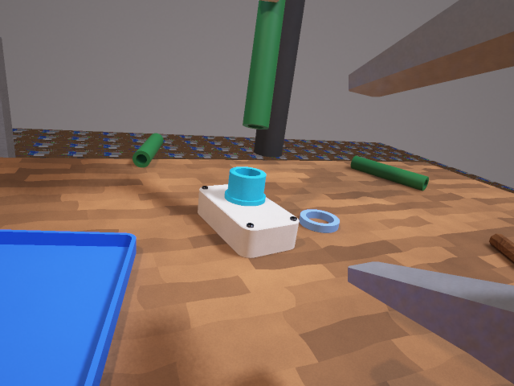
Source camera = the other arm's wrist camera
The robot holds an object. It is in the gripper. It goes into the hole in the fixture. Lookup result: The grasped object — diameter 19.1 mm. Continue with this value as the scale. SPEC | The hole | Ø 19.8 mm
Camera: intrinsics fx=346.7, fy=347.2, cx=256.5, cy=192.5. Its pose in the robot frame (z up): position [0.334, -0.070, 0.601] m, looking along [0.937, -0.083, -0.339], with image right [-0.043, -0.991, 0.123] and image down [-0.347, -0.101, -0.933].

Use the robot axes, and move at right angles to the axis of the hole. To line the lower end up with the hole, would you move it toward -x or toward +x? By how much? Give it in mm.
Unclear from this view: probably between 2.0 mm +x and 14.0 mm +x. A closer look or another angle would help.
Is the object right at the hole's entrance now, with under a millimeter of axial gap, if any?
No
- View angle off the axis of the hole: 73°
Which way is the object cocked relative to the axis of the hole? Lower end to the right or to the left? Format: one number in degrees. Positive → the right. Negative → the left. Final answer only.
-1
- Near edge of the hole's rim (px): [247, 175]
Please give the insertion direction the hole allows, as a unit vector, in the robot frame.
[0.00, 0.00, -1.00]
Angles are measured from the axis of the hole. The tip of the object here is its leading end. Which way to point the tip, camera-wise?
Away from the camera.
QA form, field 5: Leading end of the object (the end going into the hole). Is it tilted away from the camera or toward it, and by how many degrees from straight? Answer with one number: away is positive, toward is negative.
-19°
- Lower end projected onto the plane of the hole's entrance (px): [249, 173]
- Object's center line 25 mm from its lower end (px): [260, 92]
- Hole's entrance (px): [248, 172]
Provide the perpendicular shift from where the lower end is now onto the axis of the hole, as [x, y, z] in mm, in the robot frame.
[4.3, 1.3, 0.0]
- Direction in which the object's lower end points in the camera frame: [-0.13, 0.99, 0.01]
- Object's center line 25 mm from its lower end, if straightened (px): [259, 91]
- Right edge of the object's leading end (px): [268, 128]
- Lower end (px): [255, 126]
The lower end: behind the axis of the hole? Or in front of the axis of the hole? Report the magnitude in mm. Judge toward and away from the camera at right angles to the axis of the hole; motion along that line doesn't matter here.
Hard to tell from this view: somewhere between 11.0 mm in front and 0.0 mm. I'd look again from closer, or from another side.
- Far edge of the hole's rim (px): [248, 168]
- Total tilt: 19°
